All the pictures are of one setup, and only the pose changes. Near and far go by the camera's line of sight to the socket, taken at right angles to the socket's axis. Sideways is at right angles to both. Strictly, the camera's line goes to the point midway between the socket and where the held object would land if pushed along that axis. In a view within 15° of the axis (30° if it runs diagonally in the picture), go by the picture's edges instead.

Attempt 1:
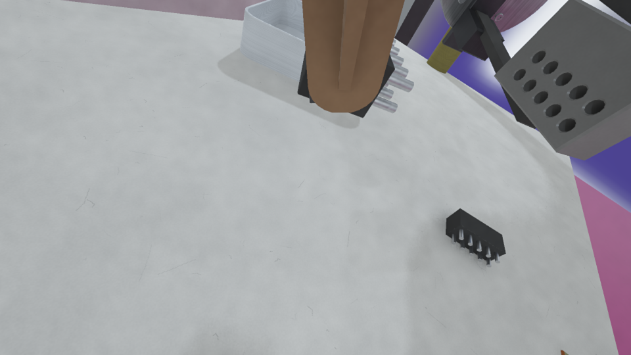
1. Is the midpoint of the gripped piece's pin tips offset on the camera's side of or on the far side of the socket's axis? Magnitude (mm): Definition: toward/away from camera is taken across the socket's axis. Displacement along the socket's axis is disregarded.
far side, 4.6 mm
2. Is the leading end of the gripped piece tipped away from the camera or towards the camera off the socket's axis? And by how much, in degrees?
towards, 3.5°
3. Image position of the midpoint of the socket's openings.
(550, 88)

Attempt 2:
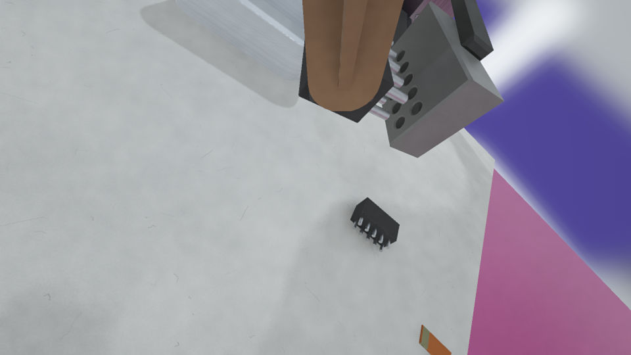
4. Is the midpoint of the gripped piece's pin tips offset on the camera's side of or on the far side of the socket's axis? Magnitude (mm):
camera's side, 5.1 mm
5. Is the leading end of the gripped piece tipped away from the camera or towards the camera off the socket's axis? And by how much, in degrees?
towards, 1.2°
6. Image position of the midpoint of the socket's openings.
(399, 87)

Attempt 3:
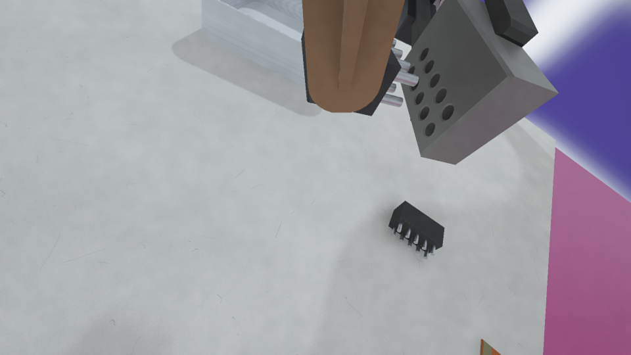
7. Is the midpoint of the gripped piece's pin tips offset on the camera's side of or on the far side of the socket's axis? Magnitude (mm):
far side, 4.9 mm
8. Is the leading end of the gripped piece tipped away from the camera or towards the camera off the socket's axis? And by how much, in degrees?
away, 3.1°
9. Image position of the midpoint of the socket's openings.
(425, 89)

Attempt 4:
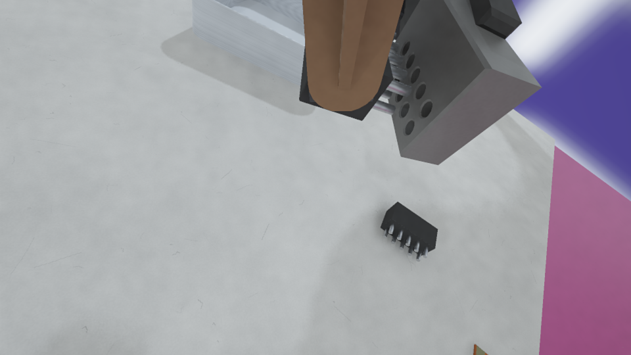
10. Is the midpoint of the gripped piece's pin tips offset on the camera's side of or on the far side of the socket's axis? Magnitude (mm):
far side, 6.7 mm
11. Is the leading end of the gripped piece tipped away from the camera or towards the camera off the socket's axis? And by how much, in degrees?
away, 0.2°
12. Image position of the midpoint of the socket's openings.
(406, 85)

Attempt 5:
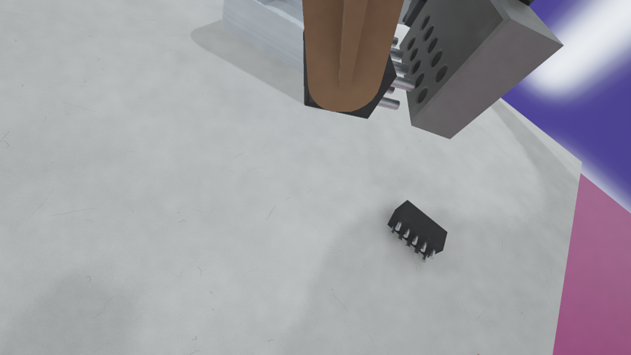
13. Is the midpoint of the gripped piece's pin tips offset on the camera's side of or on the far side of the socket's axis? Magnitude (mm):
far side, 2.8 mm
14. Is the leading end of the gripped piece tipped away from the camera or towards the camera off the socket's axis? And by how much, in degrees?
away, 8.1°
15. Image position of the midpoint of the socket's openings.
(423, 56)

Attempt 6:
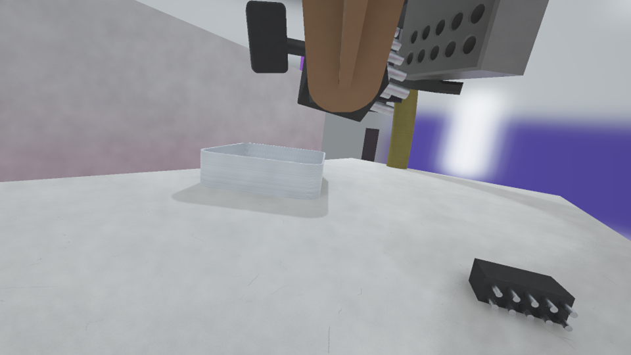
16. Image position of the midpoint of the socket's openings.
(436, 40)
